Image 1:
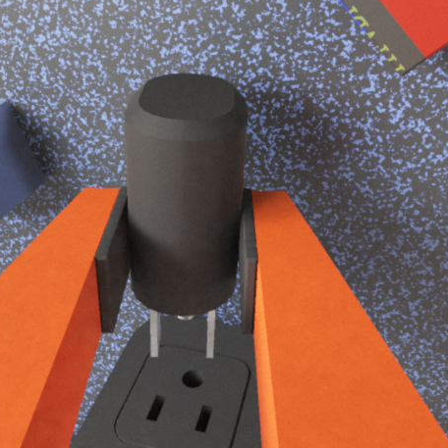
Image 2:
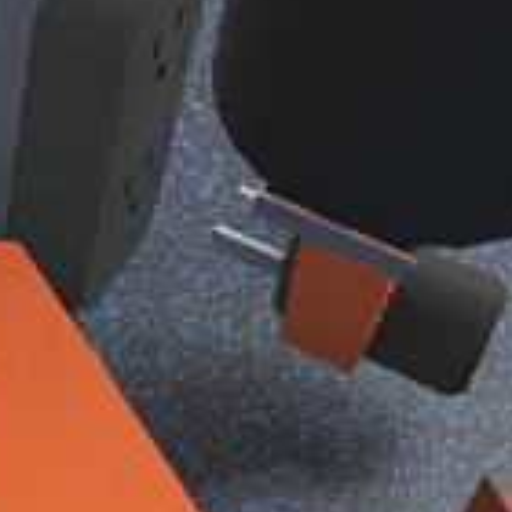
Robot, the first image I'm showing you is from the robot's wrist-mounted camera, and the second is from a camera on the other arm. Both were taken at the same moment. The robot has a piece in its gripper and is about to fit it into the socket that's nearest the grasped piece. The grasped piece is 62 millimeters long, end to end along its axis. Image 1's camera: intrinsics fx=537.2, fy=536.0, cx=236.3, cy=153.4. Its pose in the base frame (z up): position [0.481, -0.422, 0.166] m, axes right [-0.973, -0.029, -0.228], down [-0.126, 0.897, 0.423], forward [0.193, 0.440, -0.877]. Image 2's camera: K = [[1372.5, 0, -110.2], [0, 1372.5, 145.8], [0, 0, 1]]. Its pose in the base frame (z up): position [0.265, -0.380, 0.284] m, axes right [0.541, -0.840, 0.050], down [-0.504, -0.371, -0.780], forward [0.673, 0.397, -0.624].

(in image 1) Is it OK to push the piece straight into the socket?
Not yet. Turn the piece 14.5° clockwise, as seen from its tail end. Then push it straight in.
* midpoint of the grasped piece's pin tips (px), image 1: (184, 331)
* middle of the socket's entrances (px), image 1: (186, 396)
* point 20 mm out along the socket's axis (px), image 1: (184, 339)
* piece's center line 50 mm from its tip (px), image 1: (187, 148)
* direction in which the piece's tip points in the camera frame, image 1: [-0.05, 0.89, 0.45]
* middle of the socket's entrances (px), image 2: (135, 190)
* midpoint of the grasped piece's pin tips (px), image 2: (222, 227)
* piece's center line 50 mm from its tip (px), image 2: (434, 321)
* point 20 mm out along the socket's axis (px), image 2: (213, 223)
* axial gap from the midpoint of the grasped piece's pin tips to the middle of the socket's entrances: 22.5 mm
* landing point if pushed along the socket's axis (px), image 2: (135, 191)
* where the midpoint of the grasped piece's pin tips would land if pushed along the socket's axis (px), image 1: (186, 396)
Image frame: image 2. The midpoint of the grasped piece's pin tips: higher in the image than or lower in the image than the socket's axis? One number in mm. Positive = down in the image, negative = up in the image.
+0.1
